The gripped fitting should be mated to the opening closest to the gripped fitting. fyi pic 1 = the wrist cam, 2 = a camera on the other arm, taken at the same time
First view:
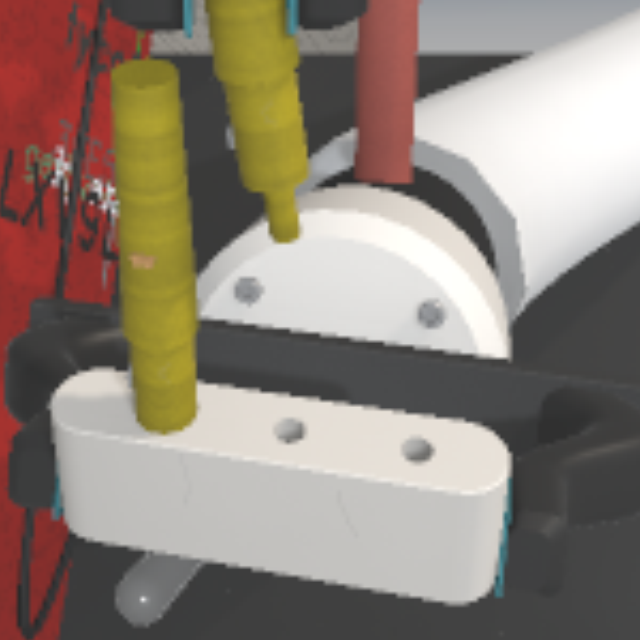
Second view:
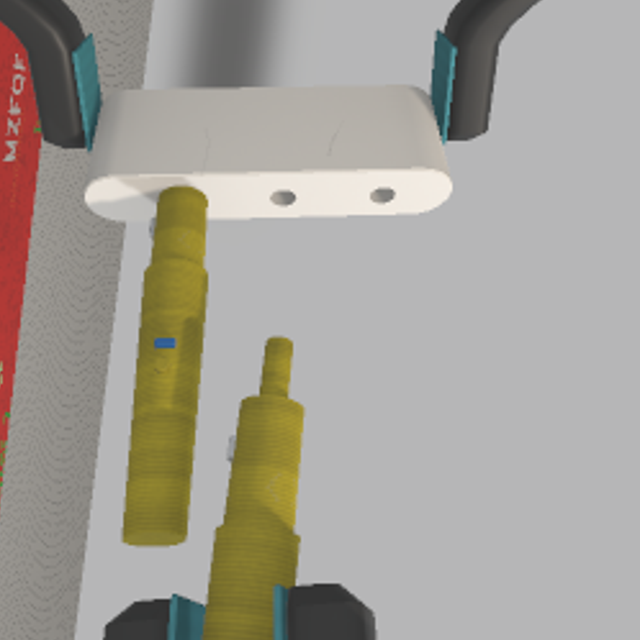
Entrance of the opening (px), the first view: (289, 430)
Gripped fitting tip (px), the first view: (285, 235)
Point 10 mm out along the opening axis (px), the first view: (289, 371)
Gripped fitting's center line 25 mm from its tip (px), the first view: (255, 52)
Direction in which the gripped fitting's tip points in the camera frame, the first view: [0.13, 0.88, 0.45]
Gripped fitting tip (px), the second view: (279, 342)
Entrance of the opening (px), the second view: (283, 198)
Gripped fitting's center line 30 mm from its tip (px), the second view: (250, 601)
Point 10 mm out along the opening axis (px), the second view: (285, 247)
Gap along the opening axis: 28.0 mm
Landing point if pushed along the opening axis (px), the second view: (275, 183)
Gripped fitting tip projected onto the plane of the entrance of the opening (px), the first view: (285, 407)
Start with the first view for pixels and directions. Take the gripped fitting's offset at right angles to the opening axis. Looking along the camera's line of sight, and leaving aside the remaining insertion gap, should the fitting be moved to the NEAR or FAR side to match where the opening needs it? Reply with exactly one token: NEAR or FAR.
NEAR
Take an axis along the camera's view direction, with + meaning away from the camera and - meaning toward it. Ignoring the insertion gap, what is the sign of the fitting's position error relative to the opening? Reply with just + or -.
+
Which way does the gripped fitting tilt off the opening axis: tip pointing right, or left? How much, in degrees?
Right, 8°
